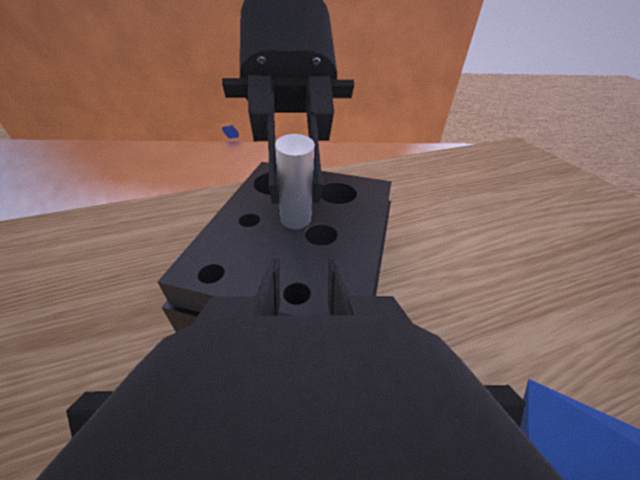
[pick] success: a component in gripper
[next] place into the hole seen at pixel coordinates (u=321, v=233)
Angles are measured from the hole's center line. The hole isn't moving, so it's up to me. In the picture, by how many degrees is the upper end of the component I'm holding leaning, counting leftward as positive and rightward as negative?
-2°
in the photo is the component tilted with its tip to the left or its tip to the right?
left
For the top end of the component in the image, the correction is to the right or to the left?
left
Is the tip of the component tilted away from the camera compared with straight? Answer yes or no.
yes
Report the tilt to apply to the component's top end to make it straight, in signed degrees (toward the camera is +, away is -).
-7°
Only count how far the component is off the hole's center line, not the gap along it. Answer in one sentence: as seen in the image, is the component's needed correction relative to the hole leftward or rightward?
Its needed correction is rightward.
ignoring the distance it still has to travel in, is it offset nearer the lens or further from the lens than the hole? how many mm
further from the lens, 13.2 mm
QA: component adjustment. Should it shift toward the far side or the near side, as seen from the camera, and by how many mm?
Near side, 13.2 mm
